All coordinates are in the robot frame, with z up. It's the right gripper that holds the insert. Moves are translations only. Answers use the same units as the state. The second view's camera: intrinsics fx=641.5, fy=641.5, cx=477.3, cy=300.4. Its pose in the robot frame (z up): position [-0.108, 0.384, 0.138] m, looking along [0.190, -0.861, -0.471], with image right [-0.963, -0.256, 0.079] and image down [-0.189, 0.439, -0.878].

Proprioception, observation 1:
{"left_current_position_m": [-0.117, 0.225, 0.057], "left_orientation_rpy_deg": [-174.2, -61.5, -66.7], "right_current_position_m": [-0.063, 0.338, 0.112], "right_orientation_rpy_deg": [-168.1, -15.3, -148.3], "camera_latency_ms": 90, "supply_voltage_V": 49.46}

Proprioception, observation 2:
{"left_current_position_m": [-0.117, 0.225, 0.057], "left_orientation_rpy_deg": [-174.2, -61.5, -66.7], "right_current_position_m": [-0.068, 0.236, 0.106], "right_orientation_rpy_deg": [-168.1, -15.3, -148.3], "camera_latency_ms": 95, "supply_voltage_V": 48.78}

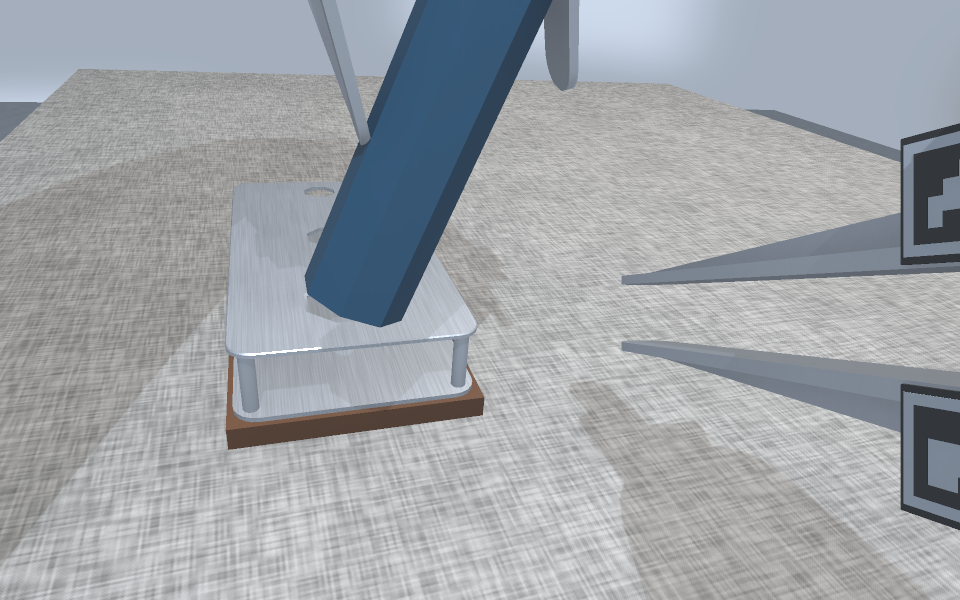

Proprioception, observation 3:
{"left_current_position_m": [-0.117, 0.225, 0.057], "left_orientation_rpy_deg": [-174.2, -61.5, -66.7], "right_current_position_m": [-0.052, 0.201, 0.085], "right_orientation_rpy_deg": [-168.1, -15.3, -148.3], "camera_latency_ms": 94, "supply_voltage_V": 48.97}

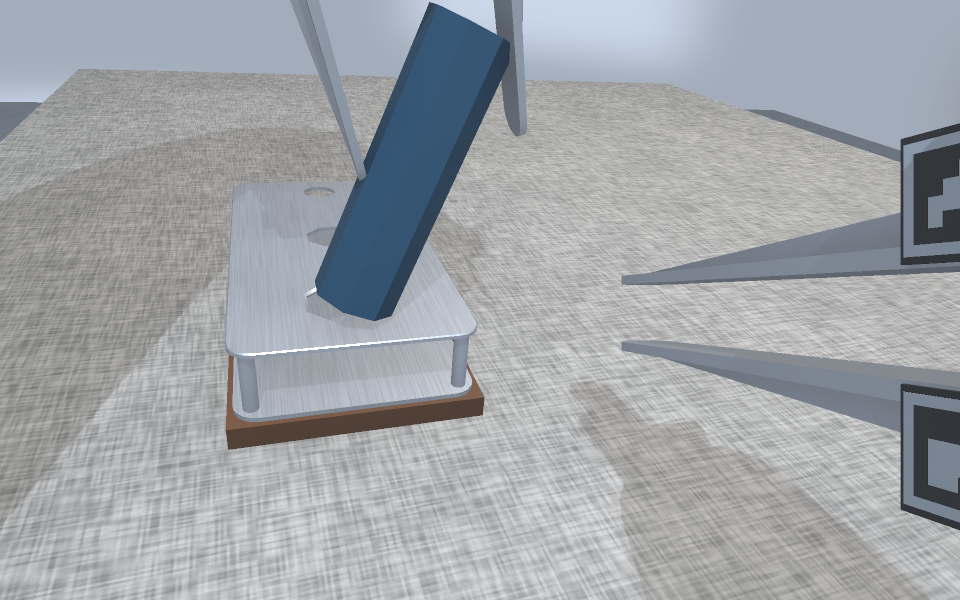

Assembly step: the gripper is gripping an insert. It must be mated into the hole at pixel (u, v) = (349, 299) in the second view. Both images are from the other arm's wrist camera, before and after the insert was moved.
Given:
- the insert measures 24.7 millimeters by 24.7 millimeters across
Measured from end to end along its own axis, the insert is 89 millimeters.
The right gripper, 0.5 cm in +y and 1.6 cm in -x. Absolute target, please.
[-0.068, 0.206, 0.085]
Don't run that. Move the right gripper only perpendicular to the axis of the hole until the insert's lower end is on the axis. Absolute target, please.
[-0.046, 0.191, 0.085]
